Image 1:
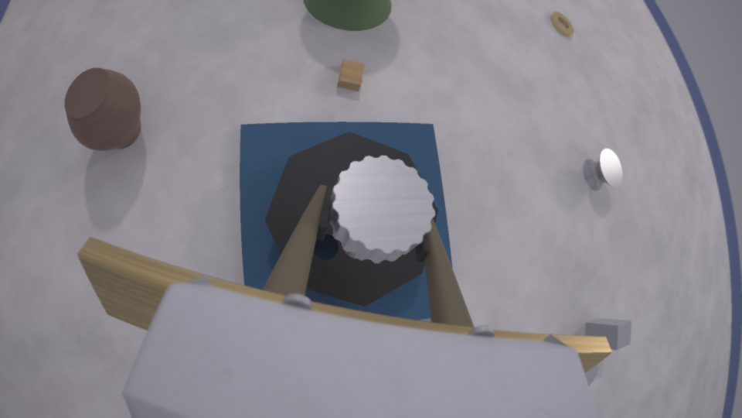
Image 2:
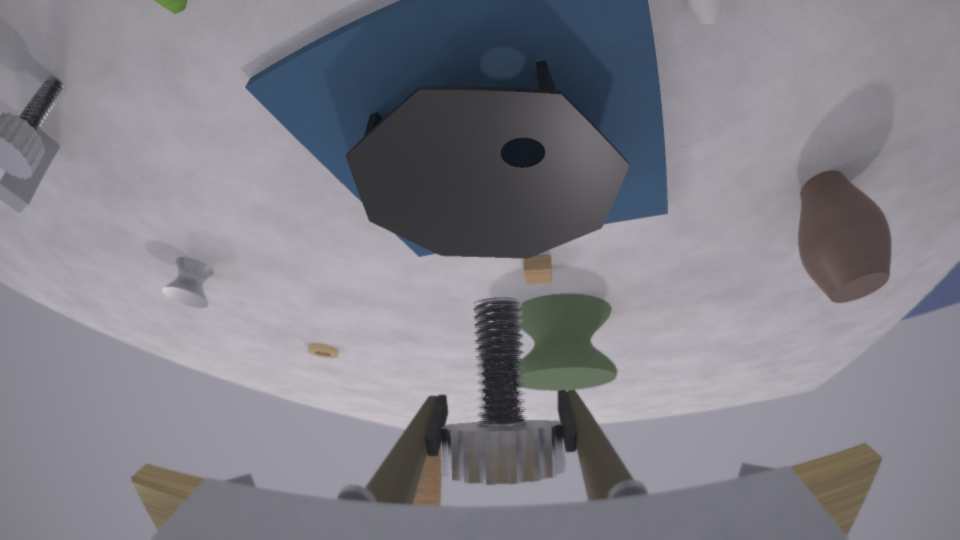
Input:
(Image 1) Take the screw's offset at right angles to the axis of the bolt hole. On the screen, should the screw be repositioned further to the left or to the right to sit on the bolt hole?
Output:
It should be repositioned further to the left.
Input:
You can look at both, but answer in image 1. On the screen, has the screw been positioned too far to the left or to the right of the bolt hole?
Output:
It has been positioned too far to the right.
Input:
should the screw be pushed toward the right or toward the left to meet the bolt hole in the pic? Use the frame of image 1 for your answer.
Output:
toward the left
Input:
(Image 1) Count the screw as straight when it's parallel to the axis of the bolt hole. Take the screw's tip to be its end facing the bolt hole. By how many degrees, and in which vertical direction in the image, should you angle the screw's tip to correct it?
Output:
12° up
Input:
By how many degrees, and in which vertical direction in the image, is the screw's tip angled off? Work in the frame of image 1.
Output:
12° down
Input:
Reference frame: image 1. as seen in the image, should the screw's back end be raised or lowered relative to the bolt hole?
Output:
it should be lowered.
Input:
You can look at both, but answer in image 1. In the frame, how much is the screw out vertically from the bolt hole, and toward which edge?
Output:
2.1 mm, toward the bottom edge
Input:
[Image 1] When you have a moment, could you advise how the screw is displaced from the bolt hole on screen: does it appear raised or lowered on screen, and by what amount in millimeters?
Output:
Lowered, 2.1 mm
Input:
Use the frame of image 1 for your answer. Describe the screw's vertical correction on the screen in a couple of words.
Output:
Move it up
